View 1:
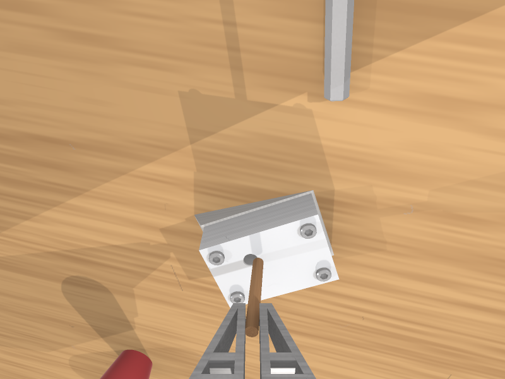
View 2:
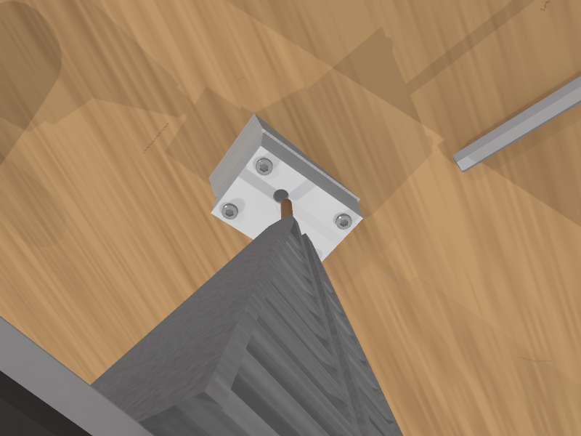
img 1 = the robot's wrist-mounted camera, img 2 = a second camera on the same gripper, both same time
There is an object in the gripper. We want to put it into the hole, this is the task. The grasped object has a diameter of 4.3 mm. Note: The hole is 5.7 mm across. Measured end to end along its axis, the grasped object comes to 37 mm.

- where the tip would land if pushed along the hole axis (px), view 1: (258, 259)
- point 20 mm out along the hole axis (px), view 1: (250, 296)
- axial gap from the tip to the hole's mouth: 1.7 mm
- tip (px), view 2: (286, 203)
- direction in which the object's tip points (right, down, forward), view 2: [-0.03, -0.38, 0.93]
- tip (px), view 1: (258, 262)
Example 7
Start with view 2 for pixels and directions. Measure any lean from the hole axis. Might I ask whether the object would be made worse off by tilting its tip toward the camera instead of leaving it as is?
No
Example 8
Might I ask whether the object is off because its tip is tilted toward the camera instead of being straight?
No
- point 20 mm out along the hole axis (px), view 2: (280, 221)
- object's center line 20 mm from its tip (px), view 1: (255, 295)
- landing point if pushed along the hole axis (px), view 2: (286, 202)
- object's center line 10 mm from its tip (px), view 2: (286, 213)
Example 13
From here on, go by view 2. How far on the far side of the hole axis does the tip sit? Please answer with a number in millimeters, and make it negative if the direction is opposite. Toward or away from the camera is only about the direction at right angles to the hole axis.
2.3
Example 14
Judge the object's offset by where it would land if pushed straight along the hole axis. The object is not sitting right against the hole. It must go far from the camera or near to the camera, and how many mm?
Near to the camera, by 2.3 mm.
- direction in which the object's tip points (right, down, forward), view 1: [0.07, -0.39, 0.92]
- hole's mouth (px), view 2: (281, 196)
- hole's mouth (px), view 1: (250, 260)
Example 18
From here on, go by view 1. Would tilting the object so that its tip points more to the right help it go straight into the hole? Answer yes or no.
no
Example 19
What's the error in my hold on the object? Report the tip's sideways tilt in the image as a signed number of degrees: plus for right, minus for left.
4°
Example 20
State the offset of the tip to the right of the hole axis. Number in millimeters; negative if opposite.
3.1
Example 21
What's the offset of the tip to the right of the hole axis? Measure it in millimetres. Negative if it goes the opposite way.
3.1
